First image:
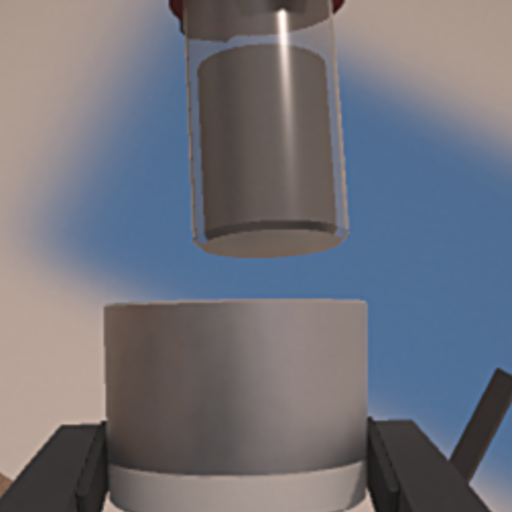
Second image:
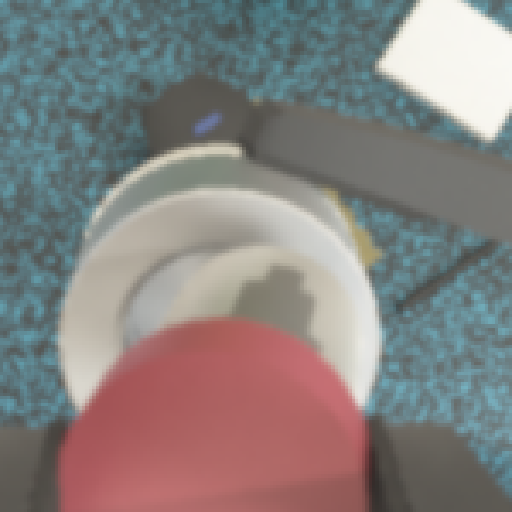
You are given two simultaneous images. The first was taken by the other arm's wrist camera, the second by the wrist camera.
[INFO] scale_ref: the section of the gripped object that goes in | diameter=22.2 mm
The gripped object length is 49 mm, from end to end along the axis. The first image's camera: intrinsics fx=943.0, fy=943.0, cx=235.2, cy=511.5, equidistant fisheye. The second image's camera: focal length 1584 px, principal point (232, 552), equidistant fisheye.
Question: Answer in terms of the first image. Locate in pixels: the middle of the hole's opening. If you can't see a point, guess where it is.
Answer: (235, 301)

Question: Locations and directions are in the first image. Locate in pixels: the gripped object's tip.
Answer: (271, 244)

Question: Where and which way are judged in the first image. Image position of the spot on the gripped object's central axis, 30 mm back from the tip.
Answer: (260, 51)

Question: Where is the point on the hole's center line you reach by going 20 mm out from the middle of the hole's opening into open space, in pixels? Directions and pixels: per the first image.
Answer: (233, 166)

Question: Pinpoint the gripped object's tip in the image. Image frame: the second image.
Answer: (265, 339)

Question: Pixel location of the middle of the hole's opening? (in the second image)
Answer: (219, 347)

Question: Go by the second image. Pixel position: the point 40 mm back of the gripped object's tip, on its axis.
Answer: (222, 464)

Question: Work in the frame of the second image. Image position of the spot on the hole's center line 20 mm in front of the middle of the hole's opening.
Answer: (221, 404)

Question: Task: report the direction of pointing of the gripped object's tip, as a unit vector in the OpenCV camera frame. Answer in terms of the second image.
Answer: [0.12, -0.41, 0.91]

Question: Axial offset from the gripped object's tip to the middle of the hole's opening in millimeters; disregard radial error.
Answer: 8.0 mm

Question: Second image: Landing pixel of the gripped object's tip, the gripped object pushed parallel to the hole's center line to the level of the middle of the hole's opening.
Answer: (263, 318)

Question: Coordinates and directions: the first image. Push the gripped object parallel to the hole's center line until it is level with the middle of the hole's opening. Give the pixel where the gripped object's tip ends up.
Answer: (272, 300)

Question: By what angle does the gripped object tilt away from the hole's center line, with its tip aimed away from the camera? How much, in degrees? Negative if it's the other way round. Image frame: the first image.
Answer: -7.3

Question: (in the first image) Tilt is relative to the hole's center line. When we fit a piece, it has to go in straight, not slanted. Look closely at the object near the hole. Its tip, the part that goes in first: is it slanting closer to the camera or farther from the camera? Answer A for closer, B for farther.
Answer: A

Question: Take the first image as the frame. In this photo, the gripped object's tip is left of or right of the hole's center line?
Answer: right

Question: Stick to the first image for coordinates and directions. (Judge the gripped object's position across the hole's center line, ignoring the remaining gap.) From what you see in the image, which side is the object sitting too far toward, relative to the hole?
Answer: The right

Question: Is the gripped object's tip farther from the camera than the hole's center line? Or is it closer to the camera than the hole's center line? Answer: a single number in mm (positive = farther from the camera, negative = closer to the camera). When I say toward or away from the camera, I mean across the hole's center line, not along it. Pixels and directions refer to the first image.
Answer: -3.3

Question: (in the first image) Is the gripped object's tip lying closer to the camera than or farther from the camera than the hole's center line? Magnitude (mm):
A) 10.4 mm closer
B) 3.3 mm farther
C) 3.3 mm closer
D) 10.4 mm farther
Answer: C

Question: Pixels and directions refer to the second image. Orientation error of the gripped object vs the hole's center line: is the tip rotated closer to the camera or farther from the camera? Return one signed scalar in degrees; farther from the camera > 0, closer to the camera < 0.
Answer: 1.5
